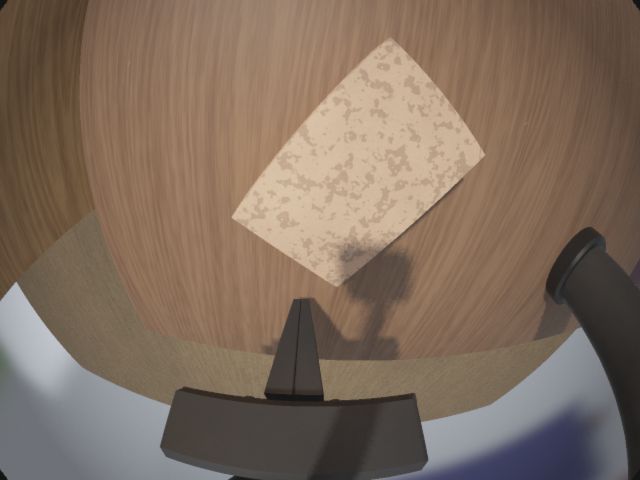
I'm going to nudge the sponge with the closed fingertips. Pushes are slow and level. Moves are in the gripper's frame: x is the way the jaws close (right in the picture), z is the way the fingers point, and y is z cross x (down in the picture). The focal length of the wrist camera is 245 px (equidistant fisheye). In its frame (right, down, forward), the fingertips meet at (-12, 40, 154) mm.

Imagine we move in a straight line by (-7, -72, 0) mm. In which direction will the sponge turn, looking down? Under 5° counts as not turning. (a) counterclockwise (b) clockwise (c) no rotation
b

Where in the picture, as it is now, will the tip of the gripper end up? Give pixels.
(281, 198)

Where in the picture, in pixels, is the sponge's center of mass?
(357, 170)

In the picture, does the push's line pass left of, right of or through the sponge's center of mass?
Left of it
